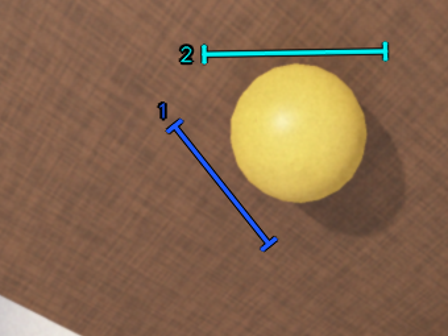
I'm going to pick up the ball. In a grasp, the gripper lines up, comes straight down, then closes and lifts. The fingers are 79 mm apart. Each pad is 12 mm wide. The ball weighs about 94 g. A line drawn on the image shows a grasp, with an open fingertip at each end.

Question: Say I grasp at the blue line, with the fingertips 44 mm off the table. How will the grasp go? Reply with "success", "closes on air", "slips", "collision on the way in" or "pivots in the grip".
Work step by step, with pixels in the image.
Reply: Open fingertips: (174, 126) and (268, 244)
Way in: clear.
Between the pads: nothing. They close 7 mm to the side of it.
Answer: closes on air
